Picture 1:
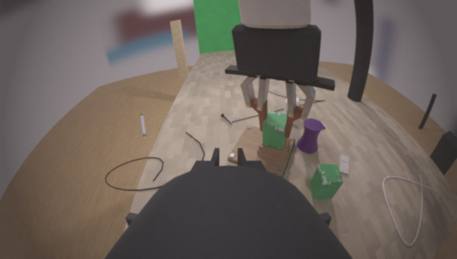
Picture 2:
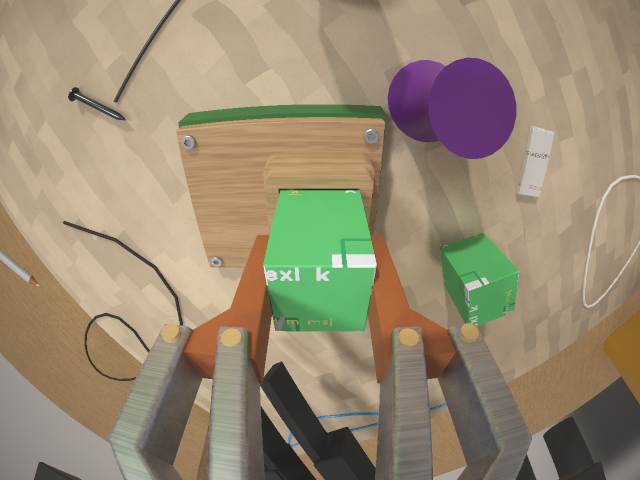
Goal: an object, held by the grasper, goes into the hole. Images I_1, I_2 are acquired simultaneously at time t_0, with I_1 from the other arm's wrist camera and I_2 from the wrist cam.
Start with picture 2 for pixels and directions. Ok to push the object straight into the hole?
Yes. It's lined up and straight, so guide it straight in.
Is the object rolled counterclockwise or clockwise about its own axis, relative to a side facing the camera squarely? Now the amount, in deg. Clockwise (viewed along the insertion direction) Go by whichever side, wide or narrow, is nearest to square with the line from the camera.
0°
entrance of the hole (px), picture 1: (274, 139)
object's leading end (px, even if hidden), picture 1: (274, 139)
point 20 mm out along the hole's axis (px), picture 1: (275, 130)
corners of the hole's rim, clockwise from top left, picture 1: (268, 130), (286, 135), (281, 150), (261, 144)
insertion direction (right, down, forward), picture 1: [0.15, 0.71, 0.69]
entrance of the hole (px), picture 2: (319, 222)
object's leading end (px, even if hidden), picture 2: (320, 222)
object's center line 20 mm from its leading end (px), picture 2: (320, 256)
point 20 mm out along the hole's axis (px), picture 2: (319, 256)
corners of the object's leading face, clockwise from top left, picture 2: (281, 191), (358, 191), (353, 250), (286, 250)
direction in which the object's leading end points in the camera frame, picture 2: [0.00, -0.61, 0.80]
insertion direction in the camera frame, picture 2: [-0.01, -0.61, 0.80]
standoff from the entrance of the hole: 0.2 mm
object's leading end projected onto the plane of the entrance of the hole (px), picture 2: (319, 222)
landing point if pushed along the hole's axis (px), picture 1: (274, 140)
